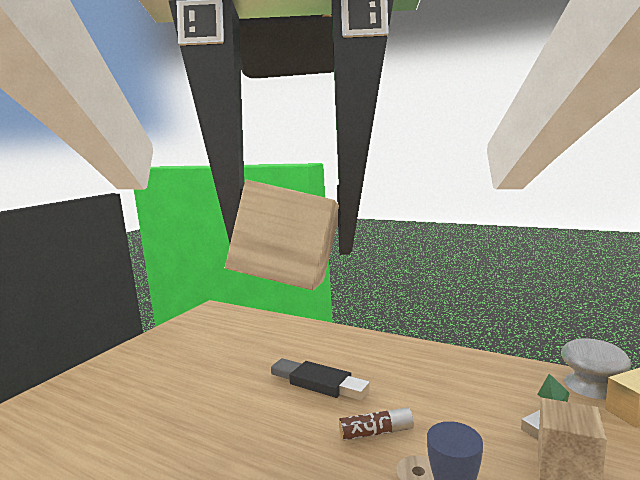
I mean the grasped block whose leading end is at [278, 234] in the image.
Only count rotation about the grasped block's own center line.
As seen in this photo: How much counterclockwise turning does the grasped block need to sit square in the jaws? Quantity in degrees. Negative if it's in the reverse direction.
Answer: 16
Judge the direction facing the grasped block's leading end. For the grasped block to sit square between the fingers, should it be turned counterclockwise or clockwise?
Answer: Counterclockwise
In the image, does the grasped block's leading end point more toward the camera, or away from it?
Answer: Toward
